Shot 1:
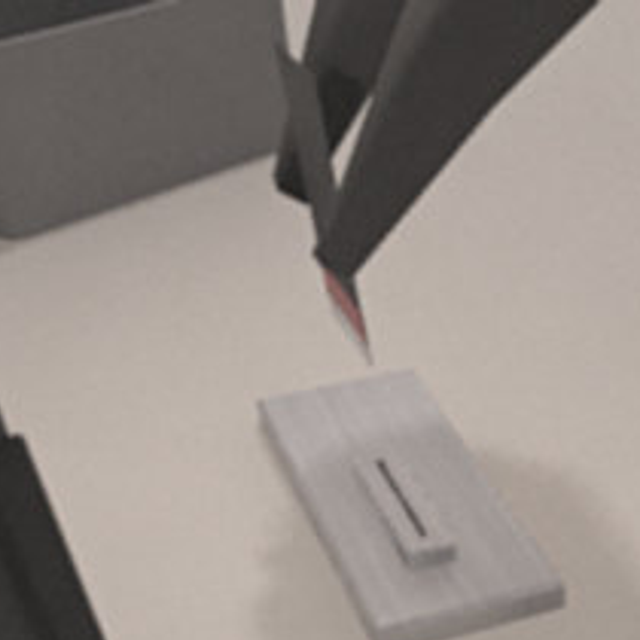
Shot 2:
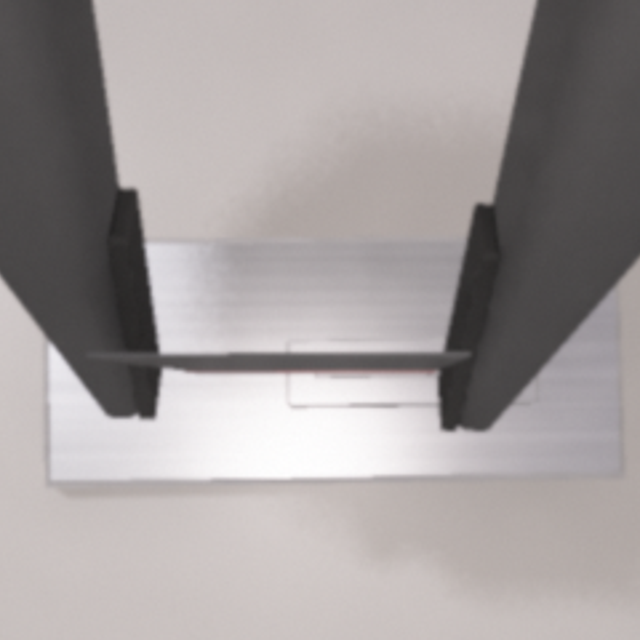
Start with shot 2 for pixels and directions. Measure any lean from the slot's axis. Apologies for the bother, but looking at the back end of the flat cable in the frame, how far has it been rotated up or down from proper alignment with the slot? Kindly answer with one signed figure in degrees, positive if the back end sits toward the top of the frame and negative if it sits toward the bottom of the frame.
-4°
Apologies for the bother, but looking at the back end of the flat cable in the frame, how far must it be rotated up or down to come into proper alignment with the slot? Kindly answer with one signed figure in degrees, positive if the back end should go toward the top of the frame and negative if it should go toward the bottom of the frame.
+4°
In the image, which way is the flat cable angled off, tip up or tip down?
Tip up
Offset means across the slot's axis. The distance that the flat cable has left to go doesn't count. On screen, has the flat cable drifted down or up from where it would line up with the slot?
Down
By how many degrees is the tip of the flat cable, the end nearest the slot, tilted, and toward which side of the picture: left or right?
4° to the right
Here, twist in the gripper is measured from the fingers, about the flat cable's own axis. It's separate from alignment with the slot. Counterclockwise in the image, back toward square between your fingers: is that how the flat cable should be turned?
No
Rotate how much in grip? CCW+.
-2°
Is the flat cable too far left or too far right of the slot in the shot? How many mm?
Left, 14.4 mm
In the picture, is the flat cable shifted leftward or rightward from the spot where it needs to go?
It's shifted leftward.
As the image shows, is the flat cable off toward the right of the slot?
No
